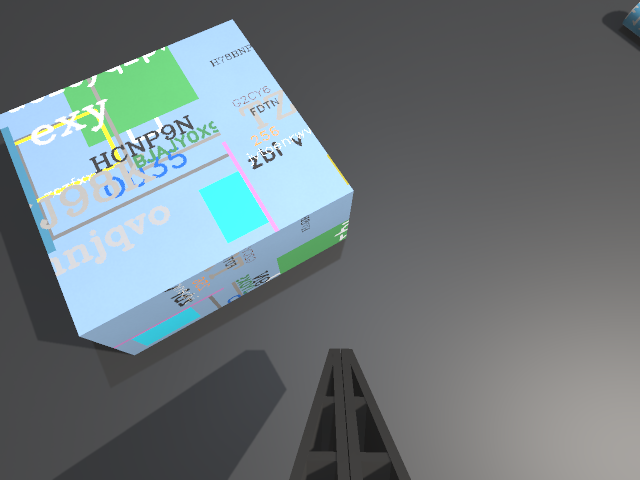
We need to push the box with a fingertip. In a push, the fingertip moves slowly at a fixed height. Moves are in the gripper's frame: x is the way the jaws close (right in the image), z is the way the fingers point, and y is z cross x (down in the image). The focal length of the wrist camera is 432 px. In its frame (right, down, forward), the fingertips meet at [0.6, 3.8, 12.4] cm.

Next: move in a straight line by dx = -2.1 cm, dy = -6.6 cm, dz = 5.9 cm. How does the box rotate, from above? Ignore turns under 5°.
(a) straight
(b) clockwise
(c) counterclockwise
c
